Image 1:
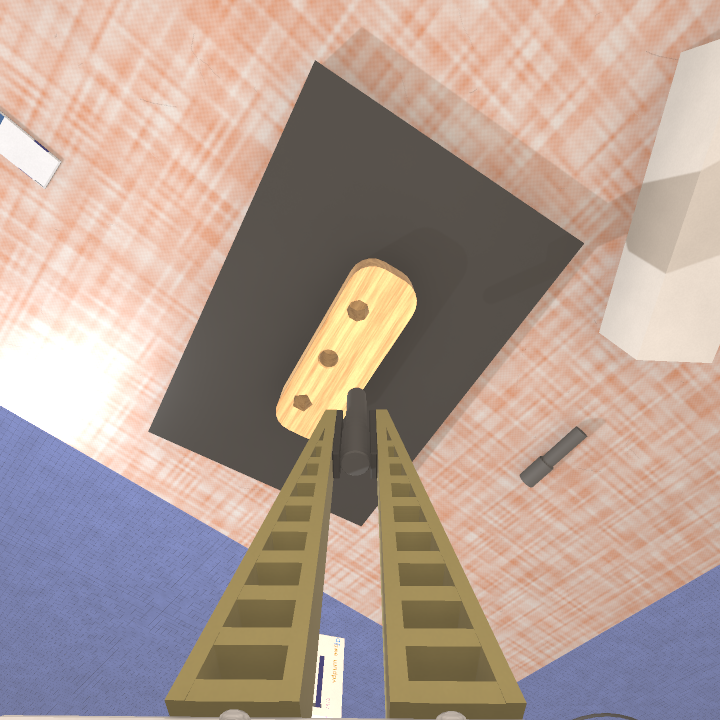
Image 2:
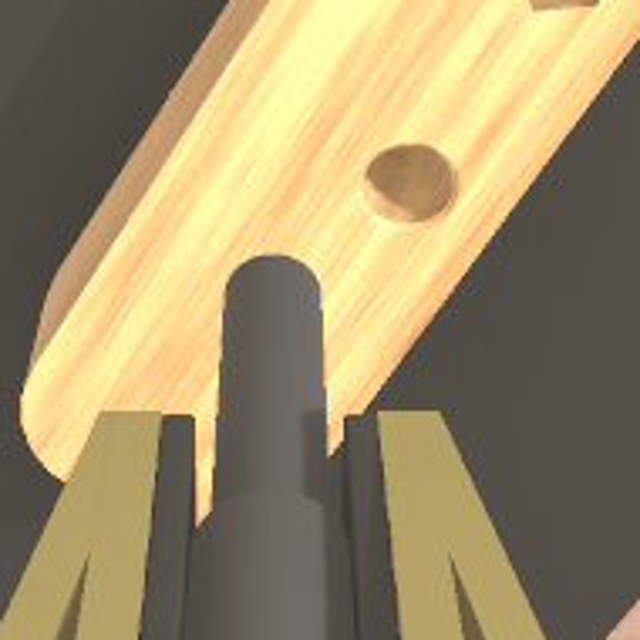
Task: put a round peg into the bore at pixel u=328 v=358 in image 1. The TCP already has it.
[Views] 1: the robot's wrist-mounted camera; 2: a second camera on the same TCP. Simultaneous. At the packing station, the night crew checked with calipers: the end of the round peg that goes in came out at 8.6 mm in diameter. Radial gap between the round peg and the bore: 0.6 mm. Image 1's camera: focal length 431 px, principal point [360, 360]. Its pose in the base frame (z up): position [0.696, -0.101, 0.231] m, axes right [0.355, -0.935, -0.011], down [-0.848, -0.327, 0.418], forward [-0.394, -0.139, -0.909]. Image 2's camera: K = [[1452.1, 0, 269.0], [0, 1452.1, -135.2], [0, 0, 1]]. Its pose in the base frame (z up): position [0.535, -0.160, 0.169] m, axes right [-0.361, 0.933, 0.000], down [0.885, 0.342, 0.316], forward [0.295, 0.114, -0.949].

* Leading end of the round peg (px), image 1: [356, 395]
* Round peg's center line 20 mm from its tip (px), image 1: [356, 420]
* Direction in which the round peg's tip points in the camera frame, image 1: [0.00, -0.42, 0.91]
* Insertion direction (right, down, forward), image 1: [0.01, -0.42, 0.91]
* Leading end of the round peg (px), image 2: [272, 296]
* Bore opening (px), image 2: [408, 188]
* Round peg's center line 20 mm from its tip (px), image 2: [271, 456]
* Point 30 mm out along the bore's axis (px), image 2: [439, 369]
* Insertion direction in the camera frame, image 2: [0.00, -0.32, 0.95]
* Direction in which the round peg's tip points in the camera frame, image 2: [0.01, -0.31, 0.95]
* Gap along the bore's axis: 28 mm
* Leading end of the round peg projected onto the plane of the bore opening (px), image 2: [272, 140]
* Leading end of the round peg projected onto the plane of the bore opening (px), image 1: [357, 369]

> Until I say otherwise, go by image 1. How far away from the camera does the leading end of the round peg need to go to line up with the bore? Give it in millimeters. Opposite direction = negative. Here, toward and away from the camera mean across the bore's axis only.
-4

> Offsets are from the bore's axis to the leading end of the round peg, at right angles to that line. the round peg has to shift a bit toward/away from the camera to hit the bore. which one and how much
toward, 4 mm

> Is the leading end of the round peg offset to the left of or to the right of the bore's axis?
Right

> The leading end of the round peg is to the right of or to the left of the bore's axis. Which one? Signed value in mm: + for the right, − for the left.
+15

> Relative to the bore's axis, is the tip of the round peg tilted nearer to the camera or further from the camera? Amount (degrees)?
0°

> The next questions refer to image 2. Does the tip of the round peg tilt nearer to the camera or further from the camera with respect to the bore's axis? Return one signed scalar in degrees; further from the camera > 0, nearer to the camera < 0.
0
